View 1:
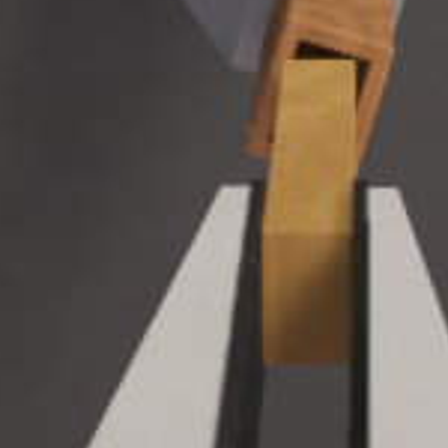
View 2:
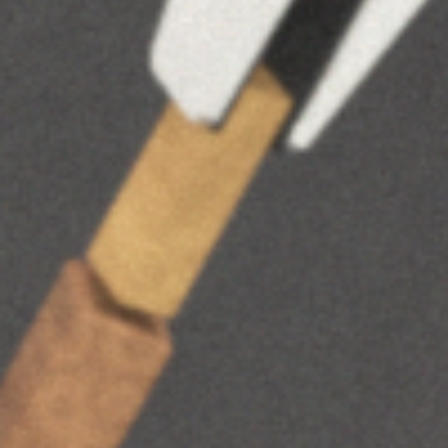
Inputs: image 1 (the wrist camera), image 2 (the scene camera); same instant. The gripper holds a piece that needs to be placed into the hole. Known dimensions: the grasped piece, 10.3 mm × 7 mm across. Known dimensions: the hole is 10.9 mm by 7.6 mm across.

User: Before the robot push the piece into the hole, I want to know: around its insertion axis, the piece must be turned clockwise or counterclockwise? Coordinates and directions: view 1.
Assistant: Clockwise
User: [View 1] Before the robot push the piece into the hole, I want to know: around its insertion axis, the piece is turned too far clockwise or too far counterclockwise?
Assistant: Too far counterclockwise
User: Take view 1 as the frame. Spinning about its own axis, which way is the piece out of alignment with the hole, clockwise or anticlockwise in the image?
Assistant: It's out anticlockwise.
